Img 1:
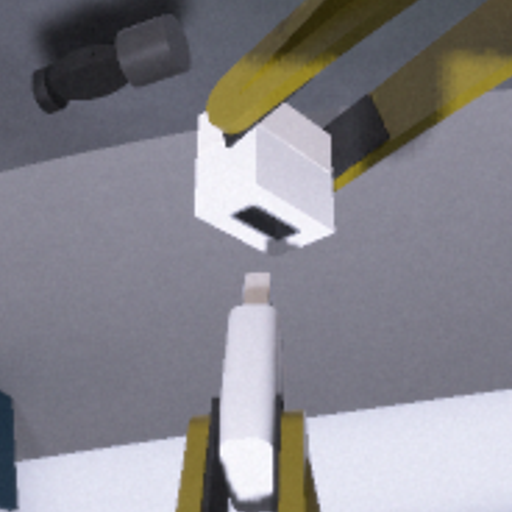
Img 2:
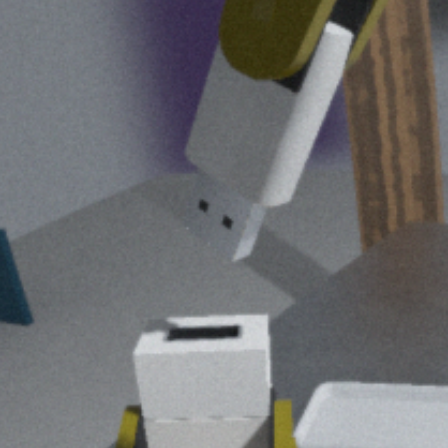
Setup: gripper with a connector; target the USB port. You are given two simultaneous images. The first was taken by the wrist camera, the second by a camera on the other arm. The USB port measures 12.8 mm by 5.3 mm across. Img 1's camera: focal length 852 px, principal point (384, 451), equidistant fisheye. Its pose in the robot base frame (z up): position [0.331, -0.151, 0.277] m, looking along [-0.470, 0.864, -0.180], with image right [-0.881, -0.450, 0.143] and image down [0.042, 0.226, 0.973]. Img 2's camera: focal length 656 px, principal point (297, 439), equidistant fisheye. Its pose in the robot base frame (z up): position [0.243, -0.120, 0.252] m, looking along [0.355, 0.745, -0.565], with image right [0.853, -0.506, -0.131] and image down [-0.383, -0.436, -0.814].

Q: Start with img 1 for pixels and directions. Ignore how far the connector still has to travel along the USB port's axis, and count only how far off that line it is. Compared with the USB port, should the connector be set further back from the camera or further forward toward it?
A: Further back

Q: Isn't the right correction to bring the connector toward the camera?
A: No

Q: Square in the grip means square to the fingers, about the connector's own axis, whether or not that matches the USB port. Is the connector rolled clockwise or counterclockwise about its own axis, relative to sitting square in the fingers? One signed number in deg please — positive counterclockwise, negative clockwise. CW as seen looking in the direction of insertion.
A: -1

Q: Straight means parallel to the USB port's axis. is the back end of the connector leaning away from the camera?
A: no

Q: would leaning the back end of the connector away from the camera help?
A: yes

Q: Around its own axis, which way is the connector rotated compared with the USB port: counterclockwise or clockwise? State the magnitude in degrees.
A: 36° clockwise

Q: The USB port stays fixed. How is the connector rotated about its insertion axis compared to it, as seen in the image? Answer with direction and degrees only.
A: clockwise 36 degrees

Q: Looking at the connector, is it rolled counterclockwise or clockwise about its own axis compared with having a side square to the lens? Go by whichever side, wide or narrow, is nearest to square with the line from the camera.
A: Counterclockwise

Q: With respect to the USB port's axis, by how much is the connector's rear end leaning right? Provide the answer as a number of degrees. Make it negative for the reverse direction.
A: -3

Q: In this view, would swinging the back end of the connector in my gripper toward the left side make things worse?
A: Yes
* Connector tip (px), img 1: (261, 299)
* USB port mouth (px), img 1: (266, 223)
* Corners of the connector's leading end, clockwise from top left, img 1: (244, 272), (271, 271), (277, 324), (252, 325)
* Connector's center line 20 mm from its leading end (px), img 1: (256, 380)
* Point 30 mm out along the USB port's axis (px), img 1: (268, 373)
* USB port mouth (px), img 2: (203, 333)
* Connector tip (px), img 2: (215, 239)
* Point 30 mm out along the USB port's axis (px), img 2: (189, 166)
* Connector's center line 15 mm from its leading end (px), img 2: (241, 160)
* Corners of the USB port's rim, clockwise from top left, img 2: (170, 328), (239, 325), (238, 337), (165, 340)
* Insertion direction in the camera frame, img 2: [0.02, 0.83, 0.55]
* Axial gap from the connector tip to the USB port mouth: 17.7 mm
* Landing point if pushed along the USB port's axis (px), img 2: (222, 336)
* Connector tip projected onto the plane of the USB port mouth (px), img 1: (260, 212)

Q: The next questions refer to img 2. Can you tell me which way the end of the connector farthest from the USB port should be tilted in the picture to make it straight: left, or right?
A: Left

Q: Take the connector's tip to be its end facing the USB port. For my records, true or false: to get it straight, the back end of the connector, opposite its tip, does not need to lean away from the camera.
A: False

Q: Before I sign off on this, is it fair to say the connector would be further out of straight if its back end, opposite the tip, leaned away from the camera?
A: No
